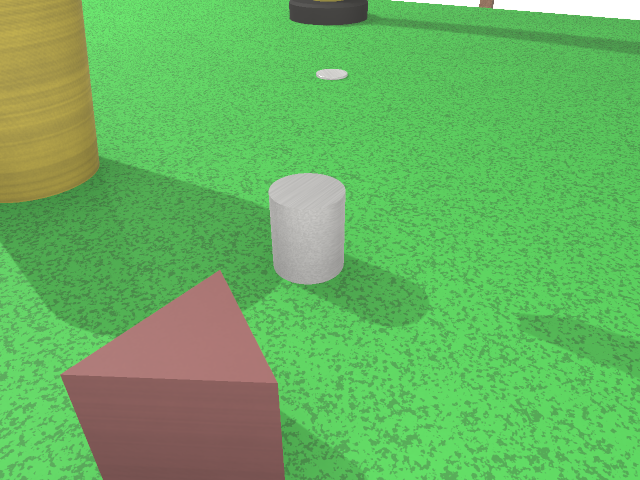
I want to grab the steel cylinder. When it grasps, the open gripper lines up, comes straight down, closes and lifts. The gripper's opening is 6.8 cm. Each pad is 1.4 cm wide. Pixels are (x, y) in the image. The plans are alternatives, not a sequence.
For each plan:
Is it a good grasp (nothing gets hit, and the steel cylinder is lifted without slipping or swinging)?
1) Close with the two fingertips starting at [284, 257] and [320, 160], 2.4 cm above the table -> Yes.
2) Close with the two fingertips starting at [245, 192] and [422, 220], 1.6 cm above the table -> No.
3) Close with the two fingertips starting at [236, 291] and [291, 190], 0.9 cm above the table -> No.
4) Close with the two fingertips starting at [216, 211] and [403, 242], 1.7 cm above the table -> Yes.
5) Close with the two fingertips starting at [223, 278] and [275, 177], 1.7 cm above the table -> No.
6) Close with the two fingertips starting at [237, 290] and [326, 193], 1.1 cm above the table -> Yes.
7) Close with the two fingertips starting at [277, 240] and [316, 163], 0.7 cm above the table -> No.
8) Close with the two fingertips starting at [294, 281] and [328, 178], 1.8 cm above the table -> Yes.
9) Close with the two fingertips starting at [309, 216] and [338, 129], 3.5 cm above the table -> No.
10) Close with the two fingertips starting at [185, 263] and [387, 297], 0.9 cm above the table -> No.
